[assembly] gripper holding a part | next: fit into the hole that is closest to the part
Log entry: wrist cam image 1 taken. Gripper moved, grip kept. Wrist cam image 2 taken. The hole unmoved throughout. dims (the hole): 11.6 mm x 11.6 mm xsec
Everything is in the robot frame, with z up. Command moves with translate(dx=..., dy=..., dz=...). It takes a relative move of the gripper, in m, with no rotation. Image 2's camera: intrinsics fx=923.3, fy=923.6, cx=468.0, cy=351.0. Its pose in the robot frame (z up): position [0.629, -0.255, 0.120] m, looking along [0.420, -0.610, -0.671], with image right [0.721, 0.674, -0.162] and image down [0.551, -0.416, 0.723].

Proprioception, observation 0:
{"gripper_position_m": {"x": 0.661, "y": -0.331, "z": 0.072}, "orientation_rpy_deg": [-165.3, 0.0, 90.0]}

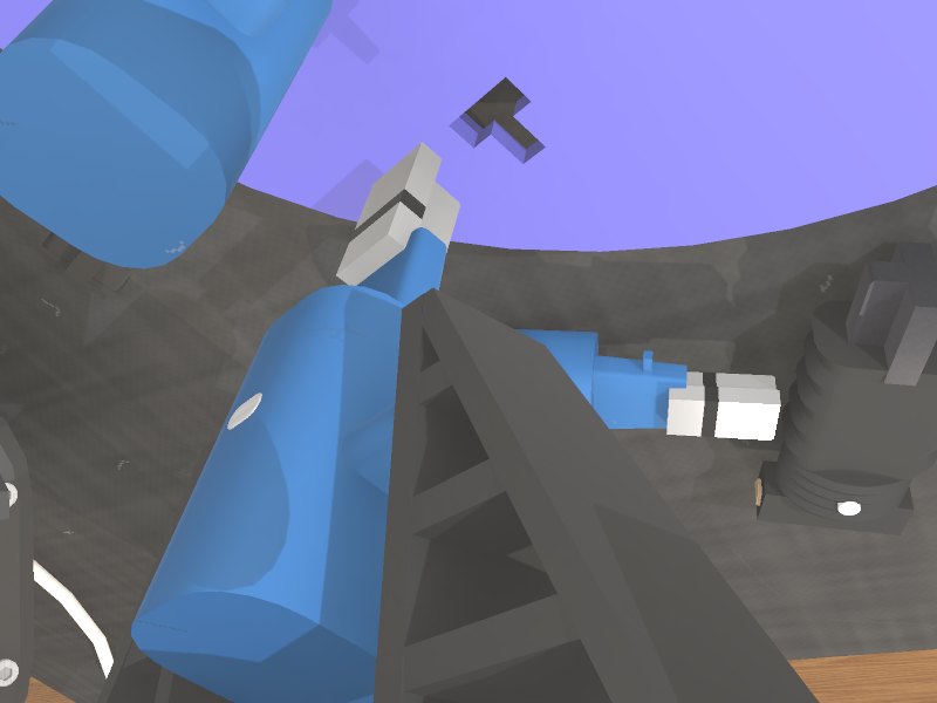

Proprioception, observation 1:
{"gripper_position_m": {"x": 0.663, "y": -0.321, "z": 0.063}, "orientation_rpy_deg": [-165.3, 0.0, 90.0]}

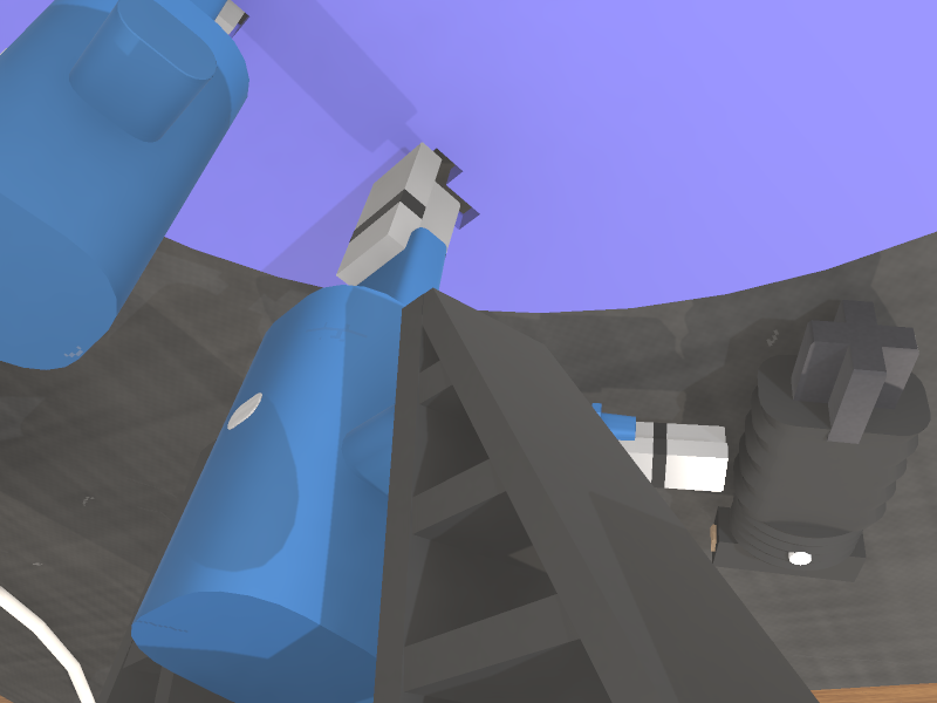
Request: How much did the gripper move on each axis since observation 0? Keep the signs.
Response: {"x": 0.002, "y": 0.010, "z": -0.009}
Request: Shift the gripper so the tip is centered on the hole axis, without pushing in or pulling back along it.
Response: translate(dx=0.004, dy=-0.003, dz=0.000)
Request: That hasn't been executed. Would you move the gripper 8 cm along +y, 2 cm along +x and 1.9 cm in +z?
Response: translate(dx=0.020, dy=0.080, dz=0.019)
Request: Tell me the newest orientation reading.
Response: [-165.3, 0.0, 90.0]
